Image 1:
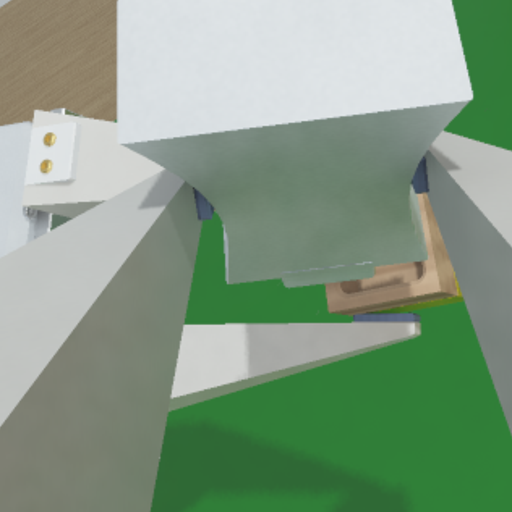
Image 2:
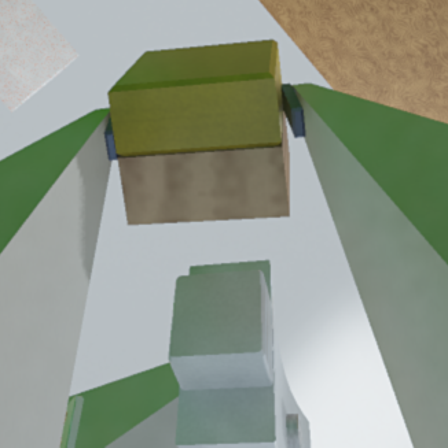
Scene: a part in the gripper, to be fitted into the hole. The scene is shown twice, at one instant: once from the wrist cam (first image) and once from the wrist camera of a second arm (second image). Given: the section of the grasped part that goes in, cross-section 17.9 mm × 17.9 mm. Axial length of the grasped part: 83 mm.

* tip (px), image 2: [216, 311]
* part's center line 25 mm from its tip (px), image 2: [239, 380]
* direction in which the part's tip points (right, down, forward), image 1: [0.08, 0.46, 0.88]
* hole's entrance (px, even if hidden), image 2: [215, 187]
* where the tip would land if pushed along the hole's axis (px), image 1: [374, 253]
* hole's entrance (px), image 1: [373, 241]
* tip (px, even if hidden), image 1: [324, 238]

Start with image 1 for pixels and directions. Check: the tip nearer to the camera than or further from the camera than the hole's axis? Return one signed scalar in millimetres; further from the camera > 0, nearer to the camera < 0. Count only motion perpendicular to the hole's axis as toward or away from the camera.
-1
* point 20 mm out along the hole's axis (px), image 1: [334, 228]
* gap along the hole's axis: 25 mm
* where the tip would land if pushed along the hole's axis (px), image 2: [200, 188]

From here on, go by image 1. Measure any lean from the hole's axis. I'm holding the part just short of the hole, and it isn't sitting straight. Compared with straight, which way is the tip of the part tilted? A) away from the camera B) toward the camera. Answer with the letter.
A
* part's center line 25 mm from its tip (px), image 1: [317, 202]
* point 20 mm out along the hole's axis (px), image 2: [228, 286]

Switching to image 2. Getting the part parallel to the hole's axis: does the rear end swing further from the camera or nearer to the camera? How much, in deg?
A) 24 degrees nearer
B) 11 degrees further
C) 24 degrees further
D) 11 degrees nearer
A
